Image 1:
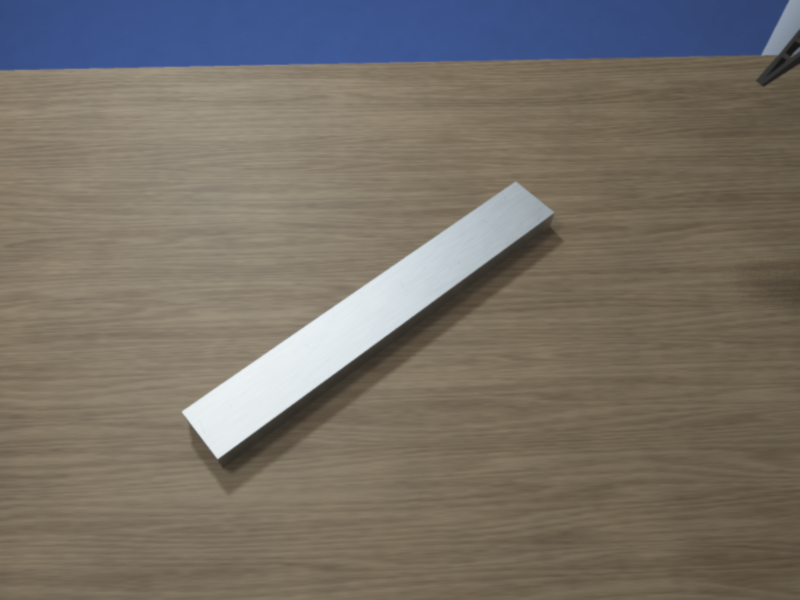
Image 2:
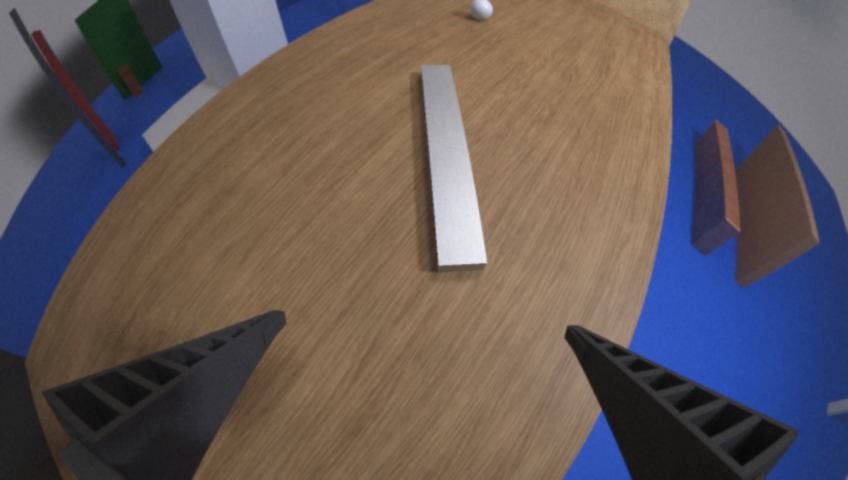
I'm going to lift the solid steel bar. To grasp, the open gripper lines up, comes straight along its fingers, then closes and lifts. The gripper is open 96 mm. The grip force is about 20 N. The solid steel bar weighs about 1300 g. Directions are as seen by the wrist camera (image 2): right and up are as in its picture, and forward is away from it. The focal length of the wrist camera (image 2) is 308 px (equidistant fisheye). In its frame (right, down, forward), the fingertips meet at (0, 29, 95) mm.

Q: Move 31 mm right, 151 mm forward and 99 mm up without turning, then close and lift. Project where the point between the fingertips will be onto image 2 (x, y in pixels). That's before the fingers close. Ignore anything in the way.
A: (462, 155)

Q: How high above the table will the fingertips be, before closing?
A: 46 mm

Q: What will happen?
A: The fingers miss it, and close on air.

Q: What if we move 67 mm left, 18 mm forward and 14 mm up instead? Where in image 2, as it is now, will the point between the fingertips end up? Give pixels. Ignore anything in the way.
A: (260, 275)
